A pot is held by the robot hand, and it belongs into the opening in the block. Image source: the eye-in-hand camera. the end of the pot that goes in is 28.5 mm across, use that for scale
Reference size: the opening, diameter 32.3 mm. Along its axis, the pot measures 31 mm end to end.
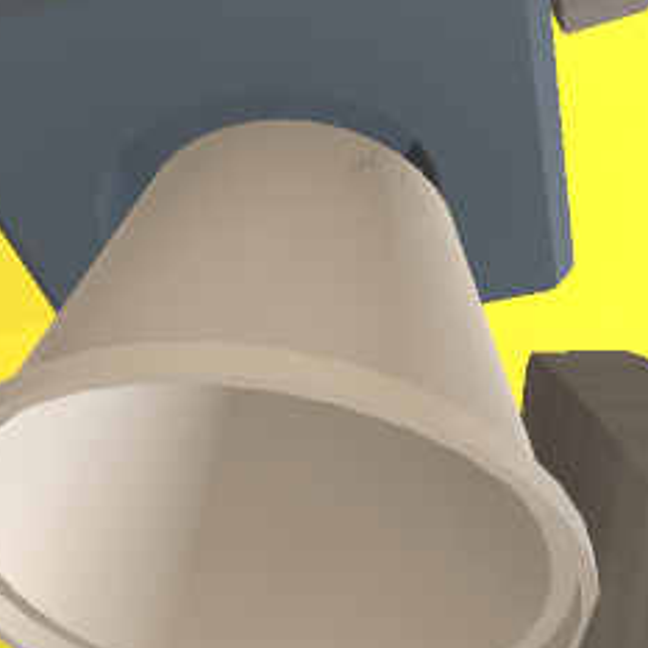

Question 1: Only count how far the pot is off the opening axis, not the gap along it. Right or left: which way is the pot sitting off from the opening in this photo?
right
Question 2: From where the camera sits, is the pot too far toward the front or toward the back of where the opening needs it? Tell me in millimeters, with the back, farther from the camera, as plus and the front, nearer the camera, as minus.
-1 mm
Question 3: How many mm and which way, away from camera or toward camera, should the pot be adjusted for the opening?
1 mm away from the camera.
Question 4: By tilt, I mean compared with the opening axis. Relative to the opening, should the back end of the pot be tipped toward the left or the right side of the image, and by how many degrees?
Toward the right side, 10 degrees
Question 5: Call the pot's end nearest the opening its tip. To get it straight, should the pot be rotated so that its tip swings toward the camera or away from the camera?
Toward the camera
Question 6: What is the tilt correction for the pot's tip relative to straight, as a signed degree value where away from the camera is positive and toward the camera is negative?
-6°
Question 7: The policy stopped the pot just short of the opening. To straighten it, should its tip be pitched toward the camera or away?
Its tip should be pitched toward the camera.
